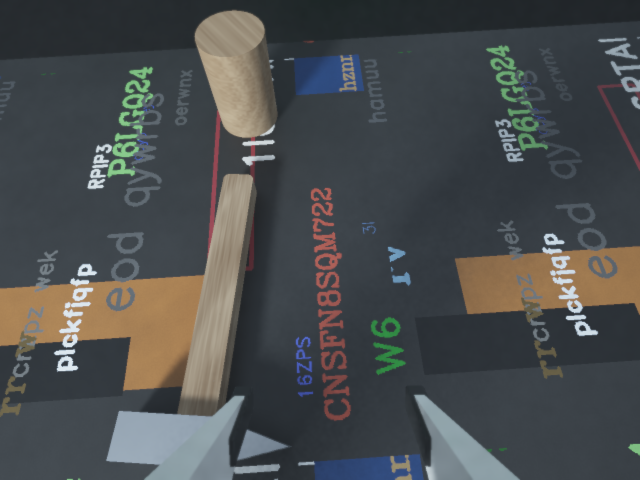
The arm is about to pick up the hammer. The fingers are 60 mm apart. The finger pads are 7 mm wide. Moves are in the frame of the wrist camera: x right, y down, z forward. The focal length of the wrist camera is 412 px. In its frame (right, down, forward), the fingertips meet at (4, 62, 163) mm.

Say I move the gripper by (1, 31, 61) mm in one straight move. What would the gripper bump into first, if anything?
The hammer

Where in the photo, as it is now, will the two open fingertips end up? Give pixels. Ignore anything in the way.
(274, 411) and (384, 411)

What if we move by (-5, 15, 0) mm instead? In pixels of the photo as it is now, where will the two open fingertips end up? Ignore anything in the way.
(241, 435) and (392, 435)

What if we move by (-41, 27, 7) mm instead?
(158, 456) and (303, 456)

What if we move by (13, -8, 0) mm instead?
(287, 377) and (438, 376)

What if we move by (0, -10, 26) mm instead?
(262, 355) and (393, 354)
